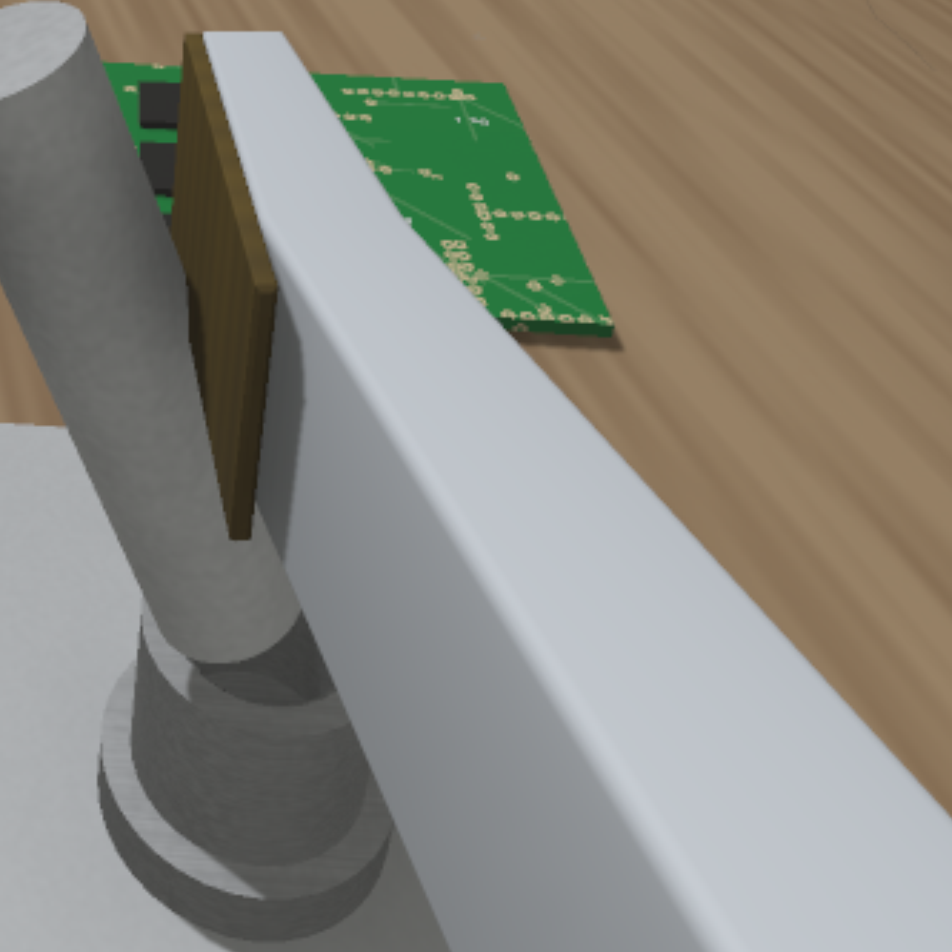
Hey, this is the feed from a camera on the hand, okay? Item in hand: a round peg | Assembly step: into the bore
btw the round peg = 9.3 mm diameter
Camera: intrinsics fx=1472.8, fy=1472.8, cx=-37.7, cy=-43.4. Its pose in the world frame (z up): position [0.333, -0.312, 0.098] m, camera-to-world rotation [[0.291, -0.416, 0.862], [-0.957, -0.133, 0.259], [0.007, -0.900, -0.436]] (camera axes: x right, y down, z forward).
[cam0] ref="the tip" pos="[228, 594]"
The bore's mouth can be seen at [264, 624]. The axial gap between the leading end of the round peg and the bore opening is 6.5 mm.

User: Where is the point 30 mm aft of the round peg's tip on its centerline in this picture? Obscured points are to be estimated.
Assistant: [60, 200]
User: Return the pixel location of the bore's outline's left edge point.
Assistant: [180, 605]
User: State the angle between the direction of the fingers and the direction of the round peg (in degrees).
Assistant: 90°
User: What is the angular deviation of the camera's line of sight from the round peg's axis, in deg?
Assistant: 42°
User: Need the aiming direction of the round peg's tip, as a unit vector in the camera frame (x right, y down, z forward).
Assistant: [0.36, 0.85, 0.39]
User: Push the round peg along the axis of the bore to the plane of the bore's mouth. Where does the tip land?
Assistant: [219, 669]
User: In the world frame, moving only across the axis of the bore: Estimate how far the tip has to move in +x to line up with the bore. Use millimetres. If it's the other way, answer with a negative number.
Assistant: +4.1
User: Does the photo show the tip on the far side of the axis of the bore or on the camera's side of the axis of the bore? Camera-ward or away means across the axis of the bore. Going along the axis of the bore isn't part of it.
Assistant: camera's side
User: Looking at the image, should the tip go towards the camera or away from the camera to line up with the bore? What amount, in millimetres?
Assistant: away, 4.1 mm
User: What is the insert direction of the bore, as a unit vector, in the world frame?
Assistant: [0.00, 0.00, -1.00]
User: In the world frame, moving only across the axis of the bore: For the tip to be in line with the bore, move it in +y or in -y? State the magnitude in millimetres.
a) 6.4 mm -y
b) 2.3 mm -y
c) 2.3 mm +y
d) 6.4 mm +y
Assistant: b
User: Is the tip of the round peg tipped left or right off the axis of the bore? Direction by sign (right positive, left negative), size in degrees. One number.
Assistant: +21
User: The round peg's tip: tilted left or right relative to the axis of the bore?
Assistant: right
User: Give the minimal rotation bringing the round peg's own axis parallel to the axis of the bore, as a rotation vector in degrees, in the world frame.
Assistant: [21, 5, 0]
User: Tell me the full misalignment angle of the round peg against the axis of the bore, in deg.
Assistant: 22°
